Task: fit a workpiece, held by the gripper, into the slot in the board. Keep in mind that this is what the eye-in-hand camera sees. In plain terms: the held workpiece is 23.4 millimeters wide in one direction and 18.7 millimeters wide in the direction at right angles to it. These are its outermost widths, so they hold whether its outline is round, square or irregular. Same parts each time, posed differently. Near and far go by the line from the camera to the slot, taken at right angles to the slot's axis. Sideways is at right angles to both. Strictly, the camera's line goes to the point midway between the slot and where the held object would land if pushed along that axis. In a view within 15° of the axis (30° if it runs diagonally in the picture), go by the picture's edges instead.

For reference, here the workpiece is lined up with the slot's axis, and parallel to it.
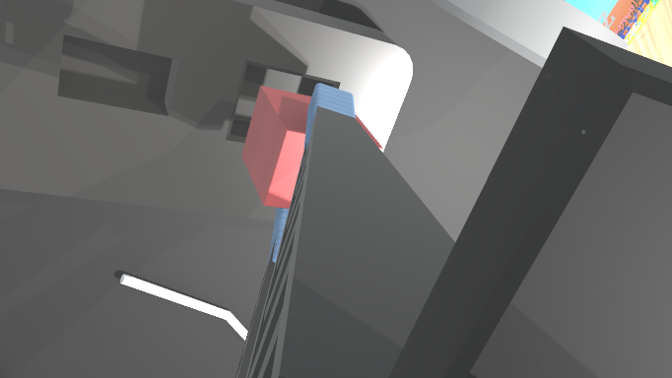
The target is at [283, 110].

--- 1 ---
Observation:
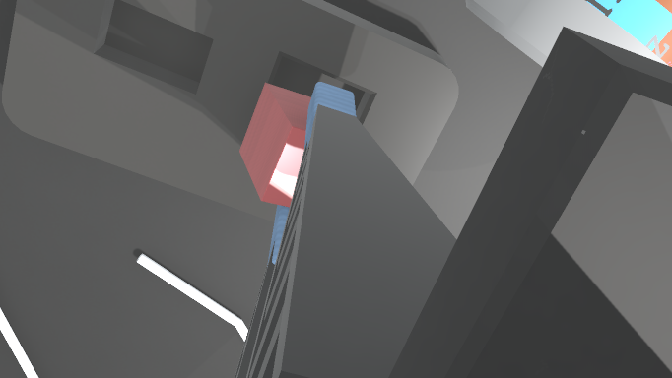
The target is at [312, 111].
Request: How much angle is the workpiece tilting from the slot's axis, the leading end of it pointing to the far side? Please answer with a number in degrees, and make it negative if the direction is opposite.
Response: -5

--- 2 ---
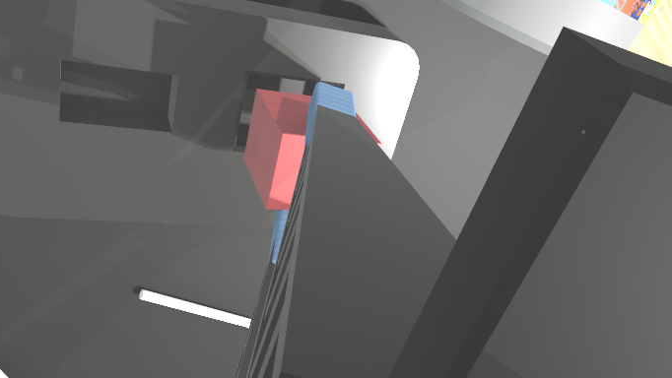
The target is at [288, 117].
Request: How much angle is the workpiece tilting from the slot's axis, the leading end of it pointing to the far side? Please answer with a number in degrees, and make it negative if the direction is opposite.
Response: 0

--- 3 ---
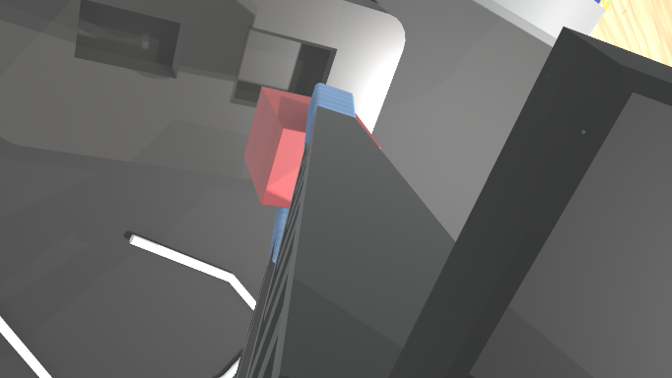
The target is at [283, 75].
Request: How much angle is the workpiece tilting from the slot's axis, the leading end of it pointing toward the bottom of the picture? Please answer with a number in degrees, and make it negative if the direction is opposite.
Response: +2

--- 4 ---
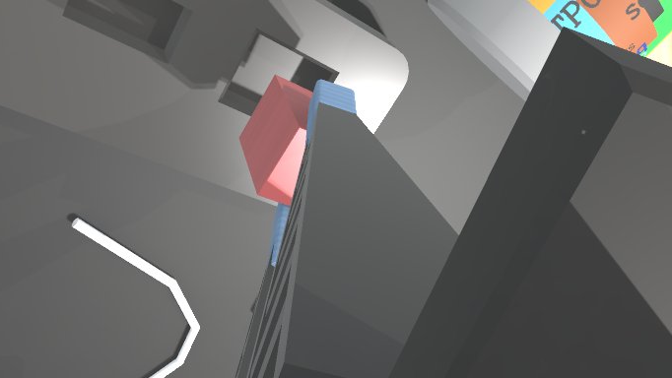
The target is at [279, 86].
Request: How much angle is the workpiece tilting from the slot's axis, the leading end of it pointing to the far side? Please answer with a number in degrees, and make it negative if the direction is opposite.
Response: -2

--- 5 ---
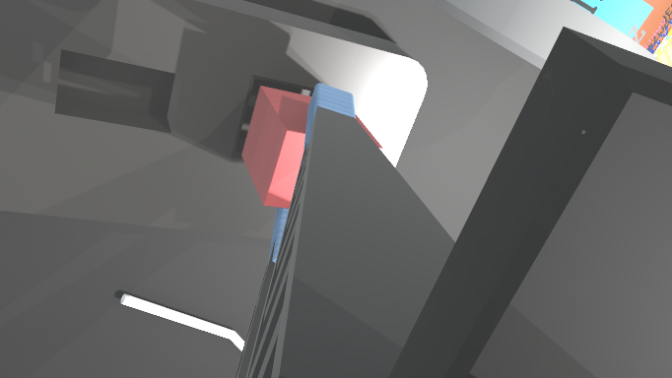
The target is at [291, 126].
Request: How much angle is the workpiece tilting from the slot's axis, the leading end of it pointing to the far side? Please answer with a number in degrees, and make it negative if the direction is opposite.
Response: 0

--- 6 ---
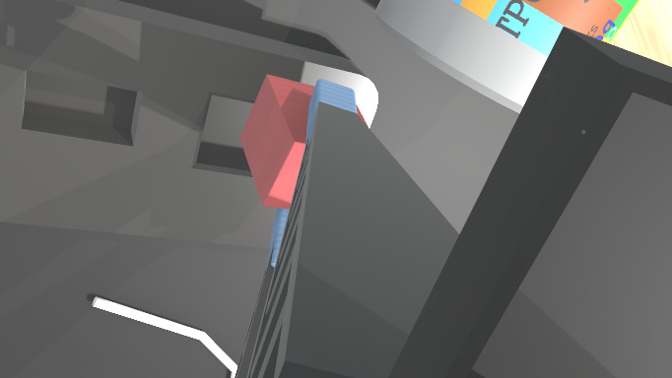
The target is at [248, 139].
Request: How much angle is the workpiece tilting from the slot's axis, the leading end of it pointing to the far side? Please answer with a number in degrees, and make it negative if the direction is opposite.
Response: -12

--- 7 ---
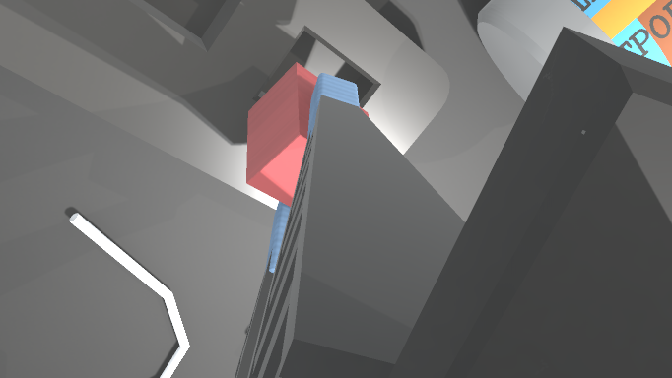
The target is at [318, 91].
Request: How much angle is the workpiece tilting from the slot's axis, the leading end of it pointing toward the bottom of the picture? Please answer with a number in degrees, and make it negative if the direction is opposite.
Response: -15
